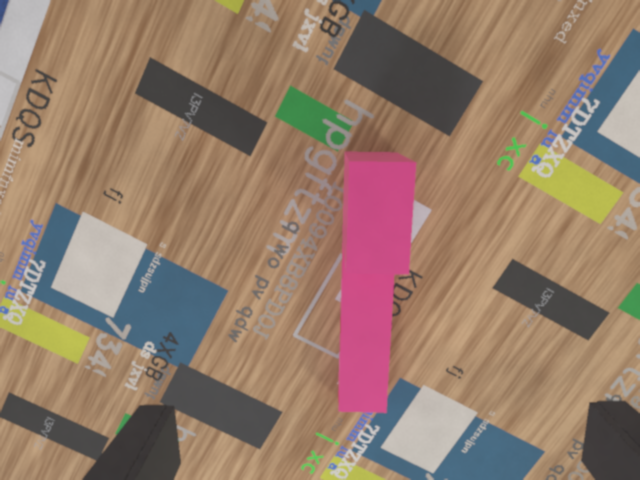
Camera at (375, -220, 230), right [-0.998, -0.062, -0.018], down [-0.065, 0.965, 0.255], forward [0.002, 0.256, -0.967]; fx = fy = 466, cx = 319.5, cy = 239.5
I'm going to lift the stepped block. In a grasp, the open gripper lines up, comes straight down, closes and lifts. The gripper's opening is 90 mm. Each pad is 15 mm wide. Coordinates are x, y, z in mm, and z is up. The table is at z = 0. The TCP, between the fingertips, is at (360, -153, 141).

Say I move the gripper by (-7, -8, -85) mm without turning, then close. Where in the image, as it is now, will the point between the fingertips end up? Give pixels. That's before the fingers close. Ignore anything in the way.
(375, 275)

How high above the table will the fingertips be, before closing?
56 mm

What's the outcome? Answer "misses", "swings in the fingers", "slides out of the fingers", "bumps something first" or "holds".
misses

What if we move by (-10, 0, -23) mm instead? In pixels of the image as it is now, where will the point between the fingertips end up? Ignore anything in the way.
(406, 378)

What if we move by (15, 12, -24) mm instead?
(312, 408)

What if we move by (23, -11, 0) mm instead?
(277, 383)

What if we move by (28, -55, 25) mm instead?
(234, 197)
